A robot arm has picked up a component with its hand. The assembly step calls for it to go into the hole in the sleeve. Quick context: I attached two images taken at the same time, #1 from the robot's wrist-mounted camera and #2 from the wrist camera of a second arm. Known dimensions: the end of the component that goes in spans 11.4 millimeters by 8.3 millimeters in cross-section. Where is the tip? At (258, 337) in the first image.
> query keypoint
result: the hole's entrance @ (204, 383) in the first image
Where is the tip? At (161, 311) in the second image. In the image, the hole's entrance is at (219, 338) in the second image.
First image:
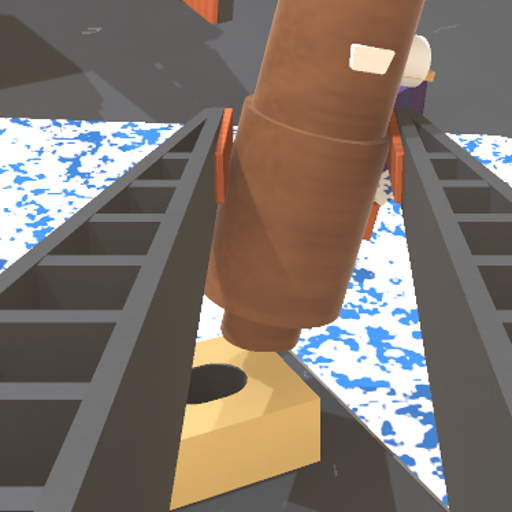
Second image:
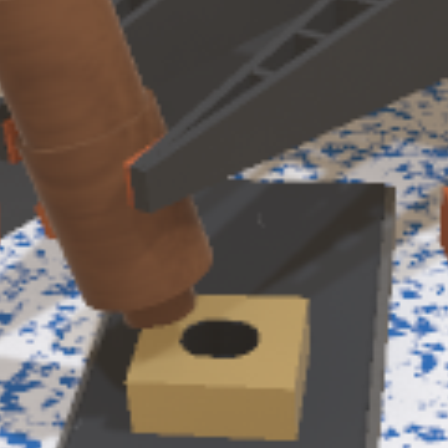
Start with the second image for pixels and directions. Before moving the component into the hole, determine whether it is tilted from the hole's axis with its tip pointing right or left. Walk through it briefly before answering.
Tip at (161, 311)
30 mm back along its center line: (90, 134)
If it were straight, that would be at (141, 136)
The difference has a component of 51.0 px left
At about 7.34 px/mm, that's 51.0 / 7.34 = 6.9 mm
Its rear end leans asin(6.9 / 30) = 13° that way, so its tip points right
=> right
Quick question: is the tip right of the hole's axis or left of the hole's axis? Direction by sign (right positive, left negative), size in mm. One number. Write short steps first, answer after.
Tip at (161, 311), hole at (219, 338)
Gap along the axis ≈ 4.8 mm
Pushed straight in, it lands at (164, 337)
Its miss has a component of 54.7 px left
Scale that way ≈ 6.69 px/mm
Offset = 54.7 / 6.69 = 8.2 mm
=> -8.2
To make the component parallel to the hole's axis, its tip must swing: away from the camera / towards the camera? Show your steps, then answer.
If it were straight, the component would be seen about 53° from end-on
It's seen about 61° from end-on
Its rear end leans 61 - 53 = 8° away from the camera, so its tip points towards the camera
=> away
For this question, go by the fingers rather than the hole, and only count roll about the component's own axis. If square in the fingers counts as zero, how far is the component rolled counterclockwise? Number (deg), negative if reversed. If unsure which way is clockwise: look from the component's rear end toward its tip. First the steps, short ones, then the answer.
Across its tip, its midline runs from (128, 317) to (195, 306)
Square in the fingers, that would run from (136, 307) to (188, 316)
So it's rolled about 26° counterclockwise
=> 26
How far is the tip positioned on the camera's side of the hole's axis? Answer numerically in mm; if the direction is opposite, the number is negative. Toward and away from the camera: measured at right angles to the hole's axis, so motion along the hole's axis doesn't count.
-1.7
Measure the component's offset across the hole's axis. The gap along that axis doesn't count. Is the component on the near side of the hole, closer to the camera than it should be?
No
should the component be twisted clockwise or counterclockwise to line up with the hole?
counterclockwise
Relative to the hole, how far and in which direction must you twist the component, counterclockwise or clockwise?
Twist it 2° counterclockwise.
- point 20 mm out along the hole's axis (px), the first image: (199, 250)
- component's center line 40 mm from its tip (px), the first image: (334, 63)
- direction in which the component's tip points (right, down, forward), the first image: [-0.26, 0.93, 0.27]
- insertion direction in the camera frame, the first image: [0.00, 0.94, 0.34]
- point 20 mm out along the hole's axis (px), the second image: (210, 227)
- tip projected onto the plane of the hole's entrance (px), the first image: (259, 367)
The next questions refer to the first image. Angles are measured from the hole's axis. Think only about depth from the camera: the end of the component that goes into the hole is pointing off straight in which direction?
Toward the camera
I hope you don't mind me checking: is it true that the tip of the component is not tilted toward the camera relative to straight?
No
